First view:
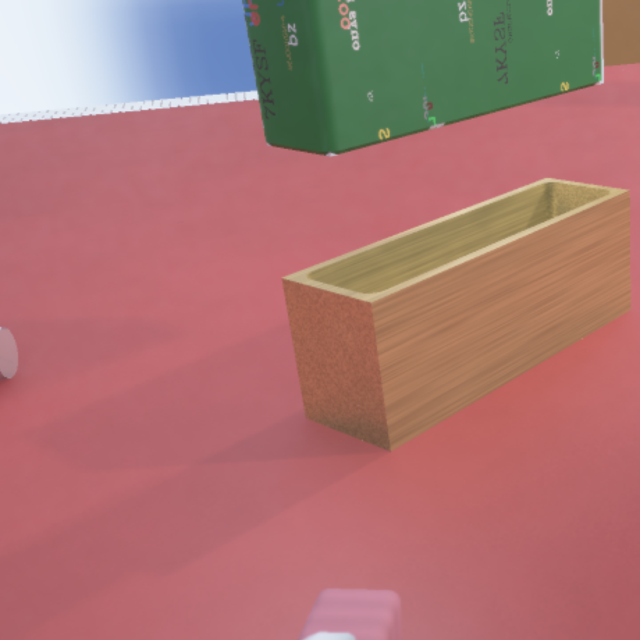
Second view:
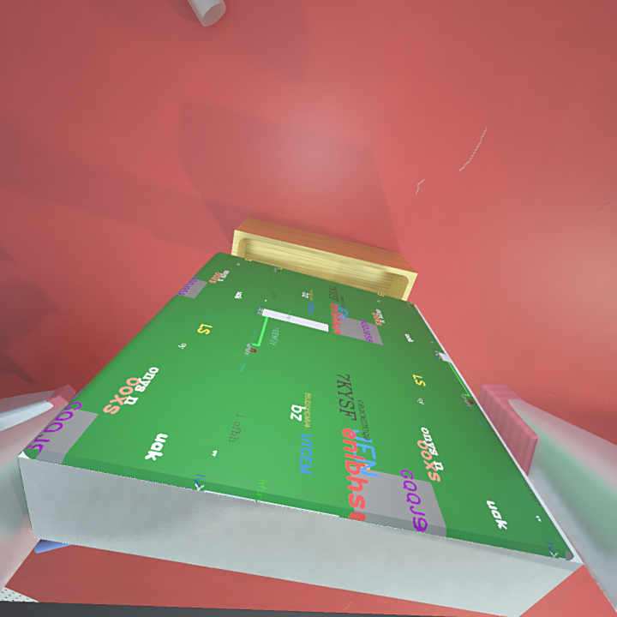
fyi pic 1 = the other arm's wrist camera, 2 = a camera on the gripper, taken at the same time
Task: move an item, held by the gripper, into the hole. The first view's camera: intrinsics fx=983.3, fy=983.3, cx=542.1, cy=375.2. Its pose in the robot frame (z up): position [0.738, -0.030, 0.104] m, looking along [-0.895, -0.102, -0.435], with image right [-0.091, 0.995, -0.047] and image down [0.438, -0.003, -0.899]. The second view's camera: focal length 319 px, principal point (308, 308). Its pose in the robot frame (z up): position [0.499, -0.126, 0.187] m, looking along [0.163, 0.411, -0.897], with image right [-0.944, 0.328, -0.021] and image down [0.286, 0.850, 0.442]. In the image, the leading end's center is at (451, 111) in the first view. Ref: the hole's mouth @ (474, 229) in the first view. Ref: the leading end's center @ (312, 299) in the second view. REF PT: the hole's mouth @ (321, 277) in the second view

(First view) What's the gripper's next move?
Move the item 2.8 mm right and 3.5 mm away from the camera. Then push it straight in.
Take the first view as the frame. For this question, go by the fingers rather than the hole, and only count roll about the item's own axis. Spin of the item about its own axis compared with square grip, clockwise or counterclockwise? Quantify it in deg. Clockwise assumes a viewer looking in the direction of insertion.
clockwise, 14.3°
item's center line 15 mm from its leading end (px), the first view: (445, 40)
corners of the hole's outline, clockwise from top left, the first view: (299, 276), (548, 181), (616, 191), (371, 295)
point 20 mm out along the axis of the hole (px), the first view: (467, 145)
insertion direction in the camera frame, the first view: [0.05, 0.90, 0.44]
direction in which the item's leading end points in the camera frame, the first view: [0.05, 0.90, 0.44]
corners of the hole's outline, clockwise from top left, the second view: (239, 236), (410, 277), (395, 315), (233, 278)
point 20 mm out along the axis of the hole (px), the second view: (322, 293)
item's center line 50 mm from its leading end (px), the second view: (310, 372)
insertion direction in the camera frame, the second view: [0.02, -0.44, 0.90]
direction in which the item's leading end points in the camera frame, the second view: [0.02, -0.44, 0.90]
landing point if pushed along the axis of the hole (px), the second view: (312, 276)
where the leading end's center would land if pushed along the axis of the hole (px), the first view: (462, 234)
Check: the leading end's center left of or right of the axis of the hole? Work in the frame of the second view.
left
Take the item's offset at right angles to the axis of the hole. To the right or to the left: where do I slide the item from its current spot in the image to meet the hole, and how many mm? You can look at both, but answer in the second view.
To the right, 4.4 mm
